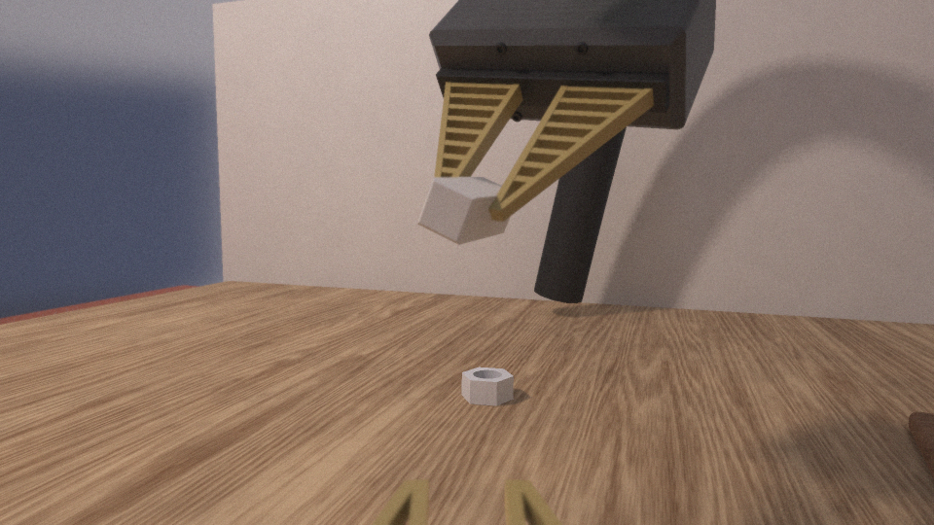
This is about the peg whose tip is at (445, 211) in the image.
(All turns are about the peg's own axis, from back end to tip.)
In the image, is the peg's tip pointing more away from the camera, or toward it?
Toward

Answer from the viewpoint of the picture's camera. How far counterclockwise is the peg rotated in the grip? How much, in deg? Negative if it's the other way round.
-17

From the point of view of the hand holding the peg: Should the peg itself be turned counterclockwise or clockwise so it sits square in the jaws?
Clockwise

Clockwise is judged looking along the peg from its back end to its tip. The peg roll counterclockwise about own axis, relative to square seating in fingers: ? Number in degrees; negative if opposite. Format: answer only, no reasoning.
17

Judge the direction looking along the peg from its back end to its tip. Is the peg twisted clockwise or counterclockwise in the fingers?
Counterclockwise
